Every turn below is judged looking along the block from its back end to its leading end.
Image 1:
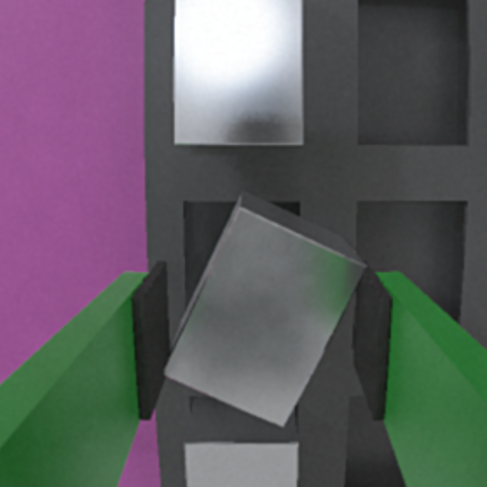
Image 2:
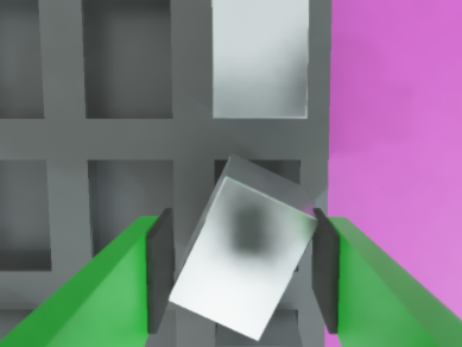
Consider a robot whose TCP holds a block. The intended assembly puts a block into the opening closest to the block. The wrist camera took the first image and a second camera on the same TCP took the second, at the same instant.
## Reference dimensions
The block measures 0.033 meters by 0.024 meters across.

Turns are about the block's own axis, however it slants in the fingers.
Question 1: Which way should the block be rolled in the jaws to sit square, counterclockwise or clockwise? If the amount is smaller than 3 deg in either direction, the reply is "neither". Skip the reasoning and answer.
Counterclockwise
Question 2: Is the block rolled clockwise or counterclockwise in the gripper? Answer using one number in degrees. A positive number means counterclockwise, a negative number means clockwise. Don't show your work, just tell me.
-25
